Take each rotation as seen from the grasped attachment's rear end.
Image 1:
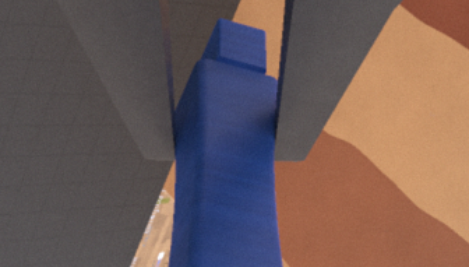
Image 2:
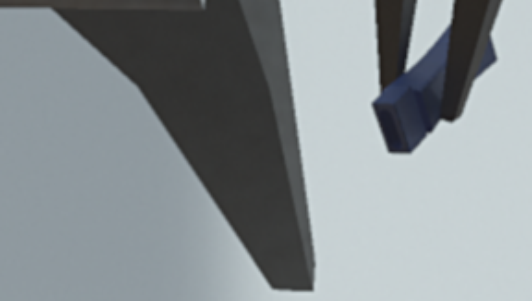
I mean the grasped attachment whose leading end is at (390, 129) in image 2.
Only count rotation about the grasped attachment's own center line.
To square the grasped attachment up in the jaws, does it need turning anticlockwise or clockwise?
Anticlockwise
